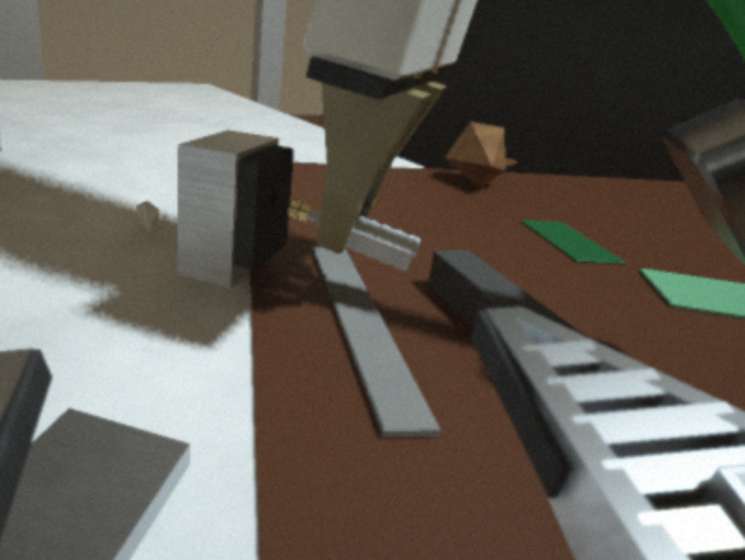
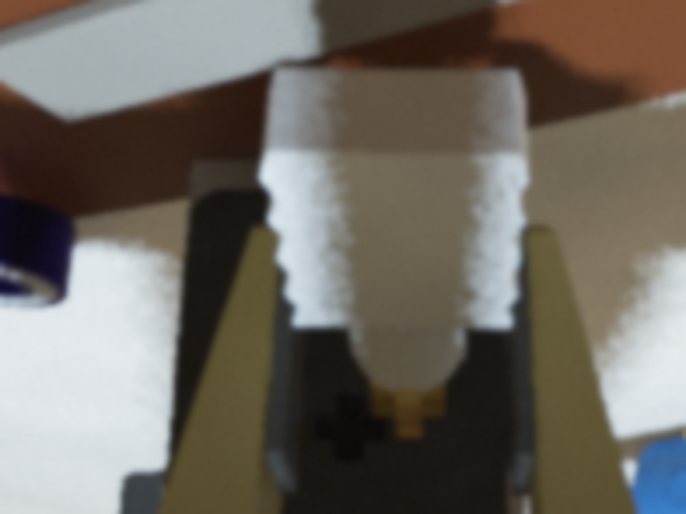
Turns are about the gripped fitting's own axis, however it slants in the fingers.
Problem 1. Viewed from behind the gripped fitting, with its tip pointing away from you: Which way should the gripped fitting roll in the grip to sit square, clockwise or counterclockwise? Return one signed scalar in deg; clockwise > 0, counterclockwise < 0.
0
